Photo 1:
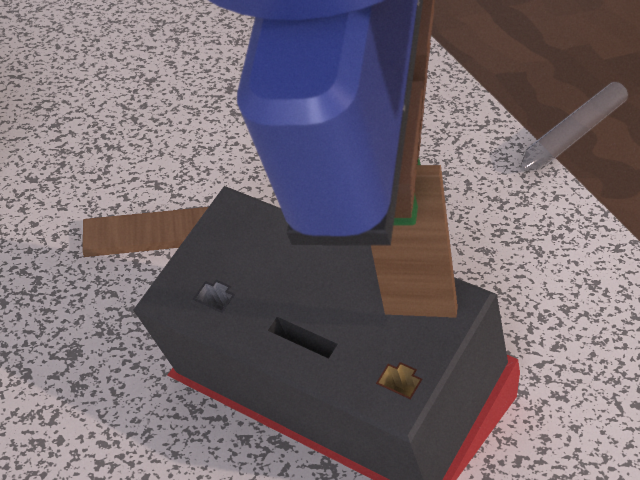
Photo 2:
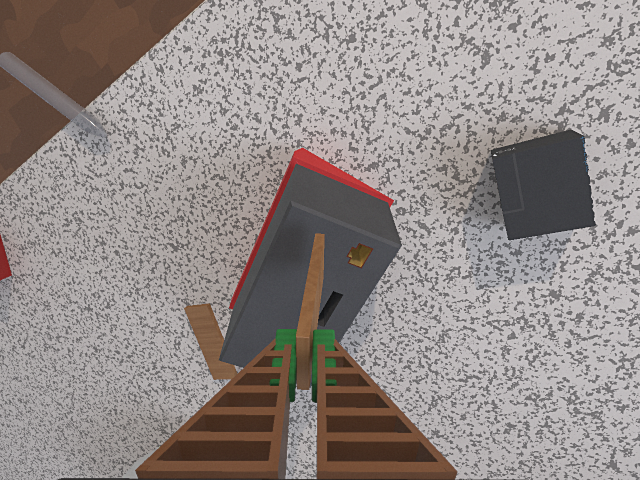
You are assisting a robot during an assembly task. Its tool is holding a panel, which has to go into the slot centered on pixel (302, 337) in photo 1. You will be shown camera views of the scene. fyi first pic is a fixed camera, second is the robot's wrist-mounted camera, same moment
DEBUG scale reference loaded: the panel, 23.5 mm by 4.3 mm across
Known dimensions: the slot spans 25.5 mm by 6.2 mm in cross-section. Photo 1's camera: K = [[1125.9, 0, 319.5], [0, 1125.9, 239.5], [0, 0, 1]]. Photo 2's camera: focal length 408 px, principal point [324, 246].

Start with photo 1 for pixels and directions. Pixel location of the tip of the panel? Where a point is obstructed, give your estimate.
[421, 310]
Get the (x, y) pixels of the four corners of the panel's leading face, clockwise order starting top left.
[386, 304], [457, 307], [456, 317], [385, 314]
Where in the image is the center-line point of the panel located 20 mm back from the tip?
[415, 275]
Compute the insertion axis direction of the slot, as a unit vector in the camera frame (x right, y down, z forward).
[0.21, 0.55, 0.81]
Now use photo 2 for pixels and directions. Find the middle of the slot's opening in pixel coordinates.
[328, 309]
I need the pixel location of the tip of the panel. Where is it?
[319, 255]
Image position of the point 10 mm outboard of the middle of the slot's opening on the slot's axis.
[328, 321]
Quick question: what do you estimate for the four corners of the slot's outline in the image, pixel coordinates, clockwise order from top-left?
[333, 290], [343, 294], [324, 327], [314, 323]
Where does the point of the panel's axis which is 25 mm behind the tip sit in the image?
[315, 285]
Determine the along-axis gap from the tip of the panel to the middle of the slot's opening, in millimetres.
10.5
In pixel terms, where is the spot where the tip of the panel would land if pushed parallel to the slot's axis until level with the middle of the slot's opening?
[319, 244]
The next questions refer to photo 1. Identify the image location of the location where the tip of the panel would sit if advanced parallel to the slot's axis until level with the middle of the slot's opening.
[425, 326]
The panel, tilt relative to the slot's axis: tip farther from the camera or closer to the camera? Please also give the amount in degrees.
3° closer
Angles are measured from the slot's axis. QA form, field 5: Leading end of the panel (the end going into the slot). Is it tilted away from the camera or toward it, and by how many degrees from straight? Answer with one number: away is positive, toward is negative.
-3°
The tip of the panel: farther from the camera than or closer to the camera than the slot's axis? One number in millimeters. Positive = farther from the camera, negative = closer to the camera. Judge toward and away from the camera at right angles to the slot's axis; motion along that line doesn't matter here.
-12.9
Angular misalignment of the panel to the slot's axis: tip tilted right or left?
Left
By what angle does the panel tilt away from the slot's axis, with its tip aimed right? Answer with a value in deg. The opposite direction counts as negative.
-4
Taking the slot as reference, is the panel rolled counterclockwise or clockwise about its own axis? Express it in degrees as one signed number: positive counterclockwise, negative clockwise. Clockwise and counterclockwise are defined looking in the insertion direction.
+23
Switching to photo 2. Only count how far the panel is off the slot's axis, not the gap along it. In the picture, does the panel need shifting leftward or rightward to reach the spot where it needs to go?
It needs shifting rightward.
